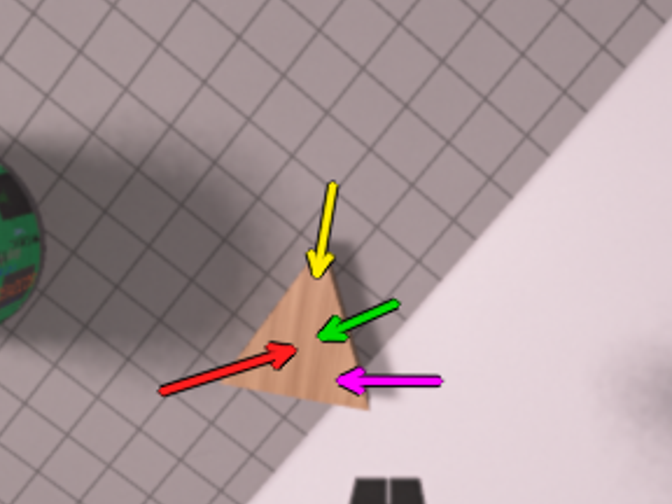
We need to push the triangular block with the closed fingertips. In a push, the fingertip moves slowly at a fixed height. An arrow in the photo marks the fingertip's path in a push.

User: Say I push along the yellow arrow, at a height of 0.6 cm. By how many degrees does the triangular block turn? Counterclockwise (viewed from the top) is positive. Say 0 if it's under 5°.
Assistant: 0
